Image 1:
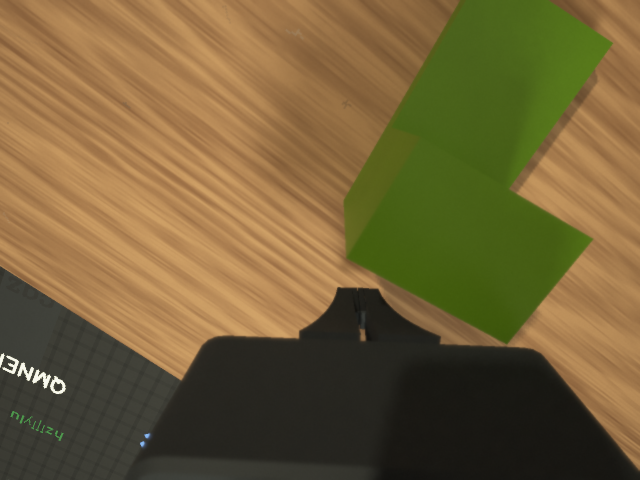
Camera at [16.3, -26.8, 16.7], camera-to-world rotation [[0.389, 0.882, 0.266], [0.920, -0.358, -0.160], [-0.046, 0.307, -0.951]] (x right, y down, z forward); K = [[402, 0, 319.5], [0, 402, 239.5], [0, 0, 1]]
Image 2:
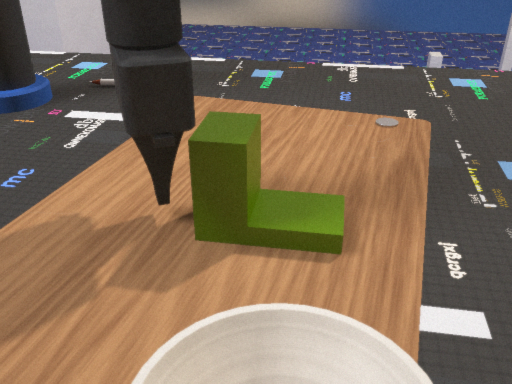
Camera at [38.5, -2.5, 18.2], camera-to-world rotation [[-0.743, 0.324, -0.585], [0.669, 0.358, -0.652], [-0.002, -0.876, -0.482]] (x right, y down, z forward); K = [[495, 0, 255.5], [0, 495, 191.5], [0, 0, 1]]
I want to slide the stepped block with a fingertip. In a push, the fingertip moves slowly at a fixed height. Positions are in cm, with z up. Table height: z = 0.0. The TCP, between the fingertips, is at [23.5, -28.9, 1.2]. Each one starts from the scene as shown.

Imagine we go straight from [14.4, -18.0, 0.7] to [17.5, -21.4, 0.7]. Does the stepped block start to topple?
No

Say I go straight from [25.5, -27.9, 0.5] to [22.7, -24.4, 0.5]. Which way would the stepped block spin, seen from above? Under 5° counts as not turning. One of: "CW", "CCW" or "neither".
CCW

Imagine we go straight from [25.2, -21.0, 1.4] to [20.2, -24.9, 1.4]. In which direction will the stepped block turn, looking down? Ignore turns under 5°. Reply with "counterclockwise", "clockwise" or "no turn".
clockwise

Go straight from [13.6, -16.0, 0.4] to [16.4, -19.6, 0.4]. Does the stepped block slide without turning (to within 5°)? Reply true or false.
true

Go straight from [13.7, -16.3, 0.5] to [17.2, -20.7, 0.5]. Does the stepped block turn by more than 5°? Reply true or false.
false

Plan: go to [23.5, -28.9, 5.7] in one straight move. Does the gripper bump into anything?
No

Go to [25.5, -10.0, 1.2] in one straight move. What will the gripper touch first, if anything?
The stepped block

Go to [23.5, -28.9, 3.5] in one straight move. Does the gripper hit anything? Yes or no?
No
